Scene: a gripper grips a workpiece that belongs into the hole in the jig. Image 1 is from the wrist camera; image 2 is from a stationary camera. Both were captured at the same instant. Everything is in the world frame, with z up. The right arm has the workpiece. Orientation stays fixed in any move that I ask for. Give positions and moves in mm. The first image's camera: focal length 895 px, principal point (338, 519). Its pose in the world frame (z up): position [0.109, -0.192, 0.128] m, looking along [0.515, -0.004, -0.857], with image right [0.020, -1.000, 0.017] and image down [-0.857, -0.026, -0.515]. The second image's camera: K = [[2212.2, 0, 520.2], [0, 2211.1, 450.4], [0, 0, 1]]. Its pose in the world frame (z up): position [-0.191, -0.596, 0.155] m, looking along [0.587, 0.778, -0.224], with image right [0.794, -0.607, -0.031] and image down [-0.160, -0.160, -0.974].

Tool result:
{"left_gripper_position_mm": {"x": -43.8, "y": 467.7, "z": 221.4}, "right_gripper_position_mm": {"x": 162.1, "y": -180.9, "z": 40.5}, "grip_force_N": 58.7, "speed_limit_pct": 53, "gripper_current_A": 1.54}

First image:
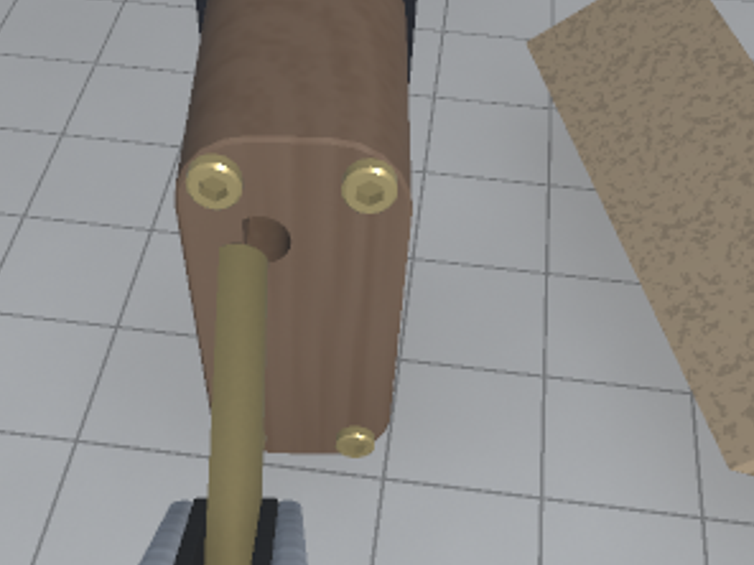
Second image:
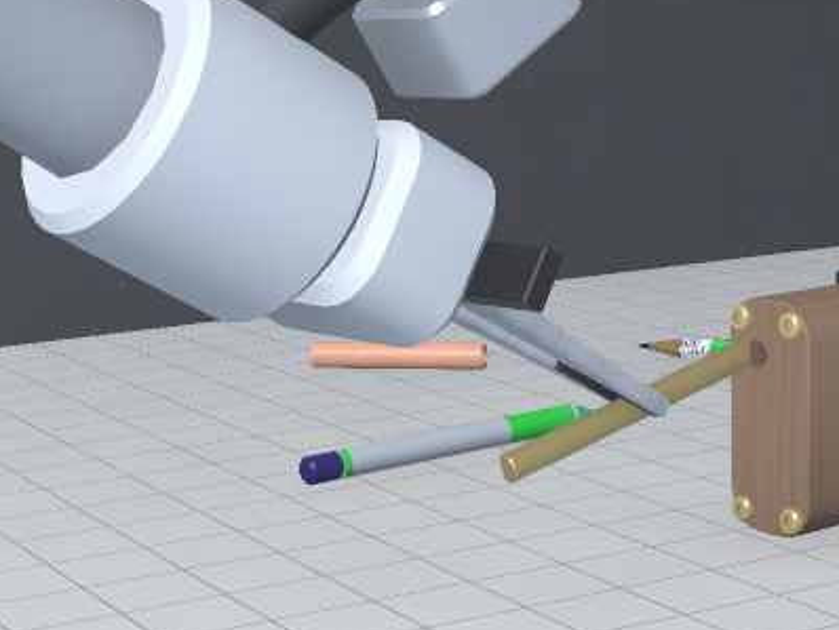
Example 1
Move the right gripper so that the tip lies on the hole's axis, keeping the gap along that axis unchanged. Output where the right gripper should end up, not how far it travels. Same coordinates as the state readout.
{"x": 162.1, "y": -183.5, "z": 40.6}
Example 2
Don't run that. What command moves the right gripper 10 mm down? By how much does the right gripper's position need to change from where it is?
{"x": 0.0, "y": 0.0, "z": -10.0}
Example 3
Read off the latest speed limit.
53%
